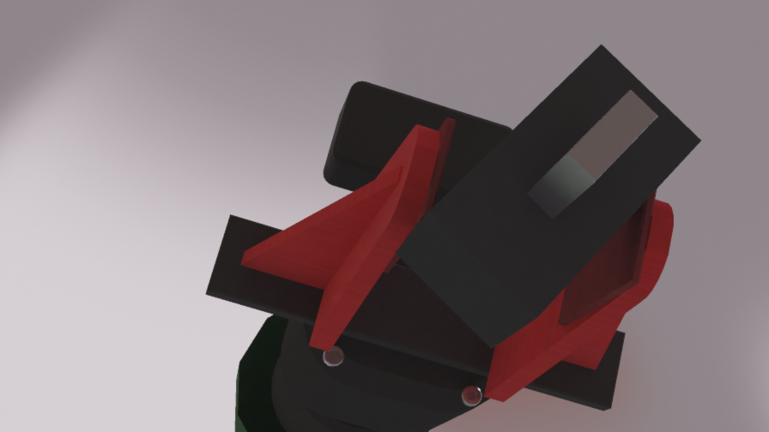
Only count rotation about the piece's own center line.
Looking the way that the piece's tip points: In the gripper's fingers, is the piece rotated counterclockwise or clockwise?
Counterclockwise
